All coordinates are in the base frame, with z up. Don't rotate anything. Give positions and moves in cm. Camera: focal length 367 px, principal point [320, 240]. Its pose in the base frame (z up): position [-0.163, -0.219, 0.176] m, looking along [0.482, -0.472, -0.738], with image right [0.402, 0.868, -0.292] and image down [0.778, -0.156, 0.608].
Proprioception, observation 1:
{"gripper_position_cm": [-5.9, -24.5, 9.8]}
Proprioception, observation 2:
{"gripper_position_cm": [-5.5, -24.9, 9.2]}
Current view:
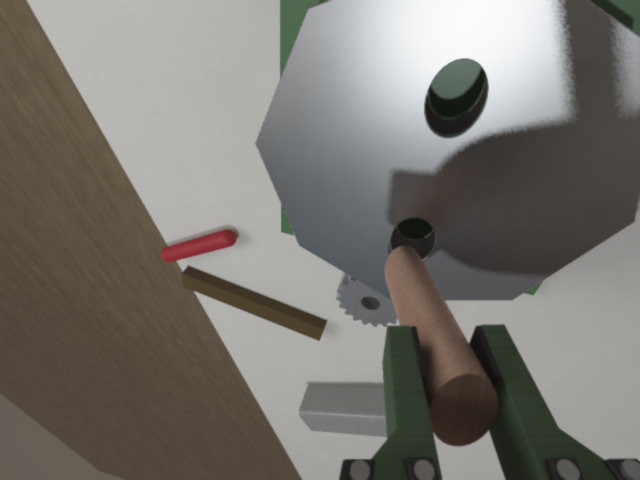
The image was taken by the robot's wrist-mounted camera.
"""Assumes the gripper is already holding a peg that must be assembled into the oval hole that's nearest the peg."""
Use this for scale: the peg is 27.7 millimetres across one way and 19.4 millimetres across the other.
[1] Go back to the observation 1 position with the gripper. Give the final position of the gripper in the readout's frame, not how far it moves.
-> [-5.9, -24.5, 9.8]
